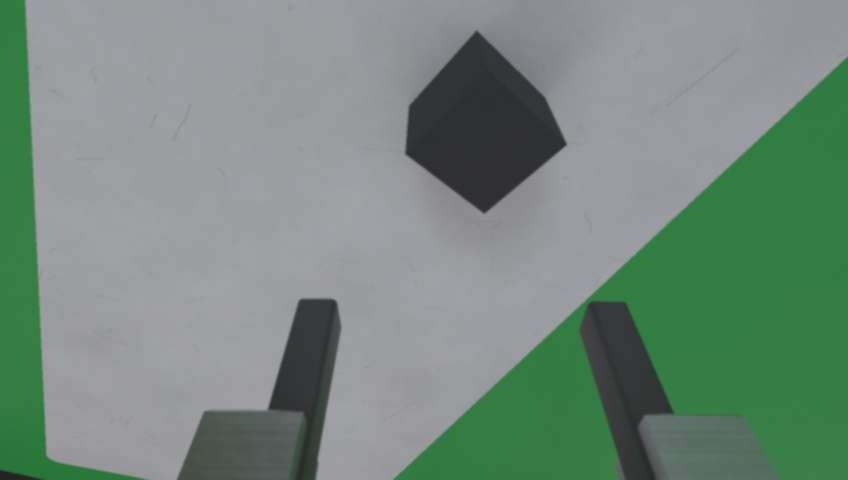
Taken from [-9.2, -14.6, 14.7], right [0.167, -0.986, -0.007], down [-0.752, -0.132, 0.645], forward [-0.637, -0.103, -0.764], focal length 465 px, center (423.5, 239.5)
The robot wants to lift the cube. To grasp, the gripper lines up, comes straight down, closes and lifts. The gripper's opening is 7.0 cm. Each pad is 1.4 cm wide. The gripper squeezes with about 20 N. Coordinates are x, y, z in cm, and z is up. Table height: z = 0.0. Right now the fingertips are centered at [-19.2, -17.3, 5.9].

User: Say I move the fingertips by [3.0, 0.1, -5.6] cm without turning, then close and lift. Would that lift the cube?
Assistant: Yes

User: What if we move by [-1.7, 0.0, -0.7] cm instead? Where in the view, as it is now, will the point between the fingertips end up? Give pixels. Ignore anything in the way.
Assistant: [448, 332]

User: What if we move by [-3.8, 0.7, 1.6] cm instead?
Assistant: [414, 430]

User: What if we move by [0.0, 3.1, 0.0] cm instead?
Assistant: [353, 302]
